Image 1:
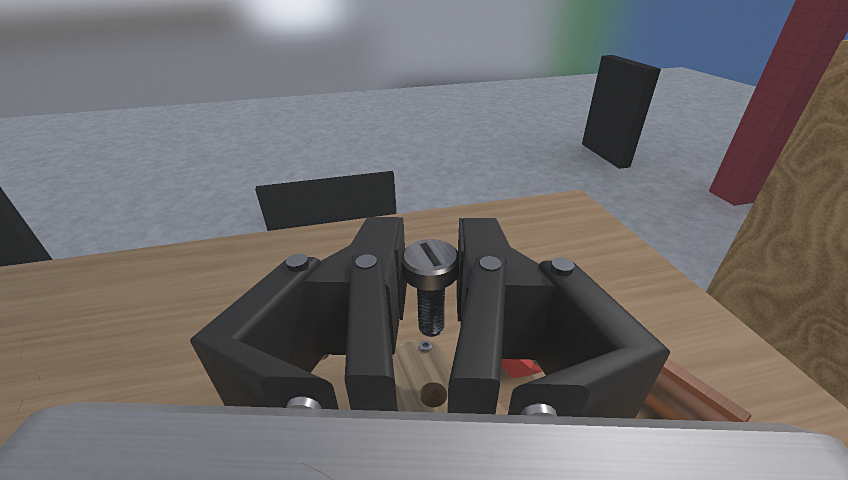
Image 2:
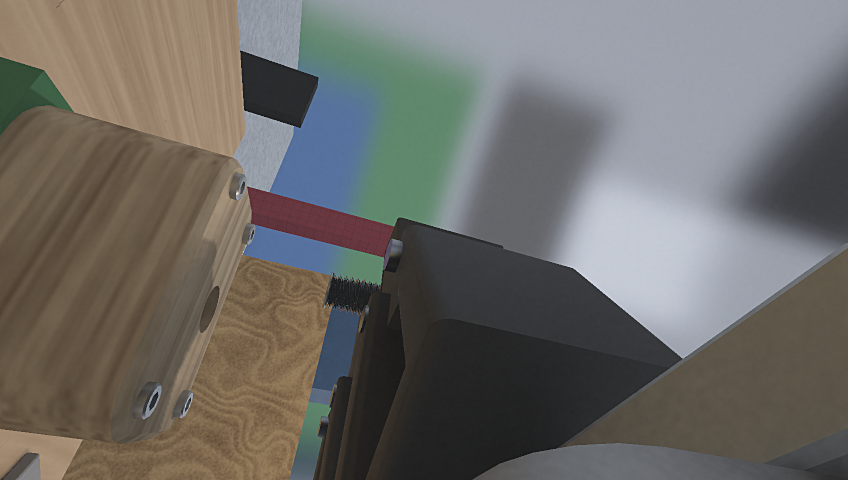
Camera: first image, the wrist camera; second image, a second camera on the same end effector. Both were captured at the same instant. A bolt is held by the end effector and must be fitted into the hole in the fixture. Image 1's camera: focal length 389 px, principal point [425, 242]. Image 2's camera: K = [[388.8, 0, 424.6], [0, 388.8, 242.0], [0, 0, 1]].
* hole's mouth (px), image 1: [433, 394]
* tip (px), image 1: [431, 327]
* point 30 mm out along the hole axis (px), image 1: [433, 327]
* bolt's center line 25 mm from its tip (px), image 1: [430, 262]
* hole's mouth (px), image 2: [209, 309]
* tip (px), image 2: [326, 289]
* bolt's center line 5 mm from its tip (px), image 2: [350, 295]
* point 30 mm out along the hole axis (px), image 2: [371, 341]
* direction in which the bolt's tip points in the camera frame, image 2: [-0.94, -0.25, -0.21]
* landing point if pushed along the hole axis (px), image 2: [230, 267]
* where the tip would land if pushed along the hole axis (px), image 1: [431, 367]
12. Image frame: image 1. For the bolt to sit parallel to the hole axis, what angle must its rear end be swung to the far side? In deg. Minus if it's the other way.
+0.3
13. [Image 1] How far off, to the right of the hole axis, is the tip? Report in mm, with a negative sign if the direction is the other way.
-0.4
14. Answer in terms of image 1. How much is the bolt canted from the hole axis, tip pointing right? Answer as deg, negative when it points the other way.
+0.3
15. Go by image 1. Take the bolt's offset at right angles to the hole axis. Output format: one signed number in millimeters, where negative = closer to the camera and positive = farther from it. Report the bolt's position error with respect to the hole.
9.9
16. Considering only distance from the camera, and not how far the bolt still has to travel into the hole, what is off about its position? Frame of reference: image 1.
It is too far from the camera
